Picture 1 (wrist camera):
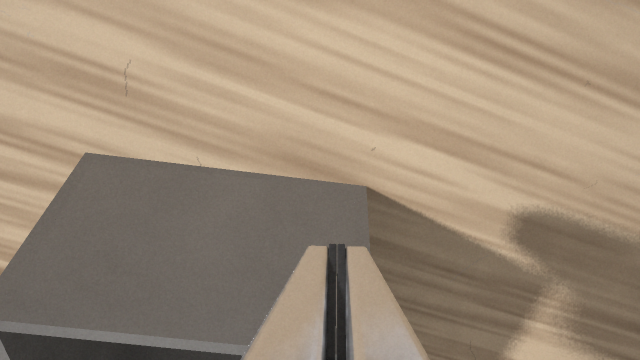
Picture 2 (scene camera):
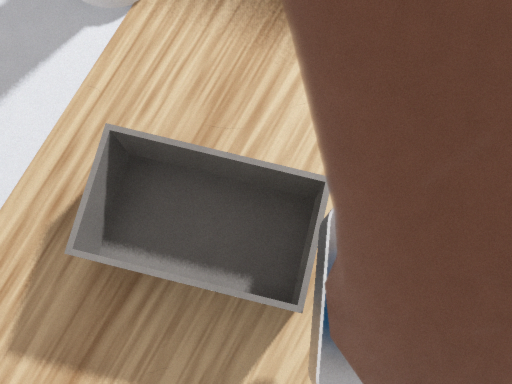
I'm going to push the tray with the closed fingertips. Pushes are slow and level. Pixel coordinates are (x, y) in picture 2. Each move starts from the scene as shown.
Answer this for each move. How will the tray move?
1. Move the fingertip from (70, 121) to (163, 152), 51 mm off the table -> It slides, and turns clockwise by about 10° (seen from above).
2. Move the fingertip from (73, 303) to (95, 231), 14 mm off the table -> It slides, and turns clockwise by about 20° (seen from above).
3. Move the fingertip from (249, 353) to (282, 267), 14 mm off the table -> It slides, and turns counterclockwise by about 25° (seen from above).
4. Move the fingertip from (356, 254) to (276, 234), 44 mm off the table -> It slides along with almost no turn.
